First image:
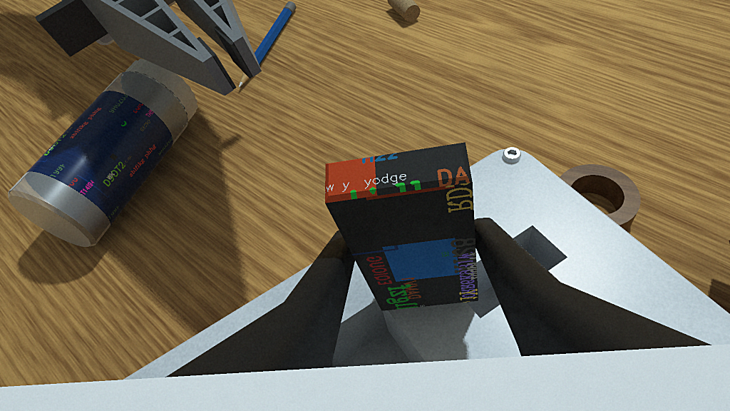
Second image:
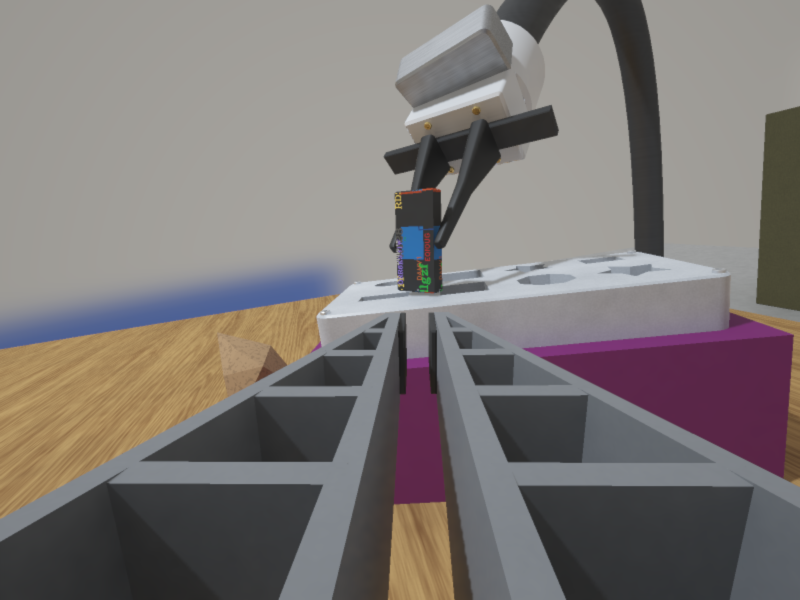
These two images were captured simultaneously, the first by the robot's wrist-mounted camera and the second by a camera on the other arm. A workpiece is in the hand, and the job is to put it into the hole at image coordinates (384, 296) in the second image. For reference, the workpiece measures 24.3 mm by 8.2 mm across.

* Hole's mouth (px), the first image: [507, 269]
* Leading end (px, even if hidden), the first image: [428, 291]
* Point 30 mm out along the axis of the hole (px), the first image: [518, 200]
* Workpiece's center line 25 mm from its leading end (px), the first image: [416, 248]
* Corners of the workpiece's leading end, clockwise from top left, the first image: [383, 284], [470, 275], [474, 299], [385, 308]
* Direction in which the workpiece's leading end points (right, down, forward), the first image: [0.21, 0.52, 0.83]
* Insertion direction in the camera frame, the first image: [0.15, 0.59, 0.79]
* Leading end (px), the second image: [419, 291]
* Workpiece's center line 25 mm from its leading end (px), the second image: [418, 245]
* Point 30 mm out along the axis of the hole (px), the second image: [377, 244]
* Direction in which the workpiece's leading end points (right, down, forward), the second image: [0.03, 0.98, 0.17]
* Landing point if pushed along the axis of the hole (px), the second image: [420, 294]
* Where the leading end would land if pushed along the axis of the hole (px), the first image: [428, 295]
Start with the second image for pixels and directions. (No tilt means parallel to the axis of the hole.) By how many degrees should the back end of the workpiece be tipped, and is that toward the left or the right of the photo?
6°, toward the left.
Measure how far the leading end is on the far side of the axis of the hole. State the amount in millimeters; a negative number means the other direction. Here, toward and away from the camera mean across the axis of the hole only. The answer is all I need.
-8.5
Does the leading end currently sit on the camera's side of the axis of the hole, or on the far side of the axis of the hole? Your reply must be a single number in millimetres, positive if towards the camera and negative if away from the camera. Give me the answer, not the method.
8.5
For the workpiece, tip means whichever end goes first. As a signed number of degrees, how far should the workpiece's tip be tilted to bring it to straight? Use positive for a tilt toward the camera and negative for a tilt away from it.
-2°
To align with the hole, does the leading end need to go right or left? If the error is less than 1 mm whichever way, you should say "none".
Left
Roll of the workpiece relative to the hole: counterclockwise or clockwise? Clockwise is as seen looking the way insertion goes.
Clockwise
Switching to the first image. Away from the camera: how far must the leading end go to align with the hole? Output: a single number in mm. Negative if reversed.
9.0
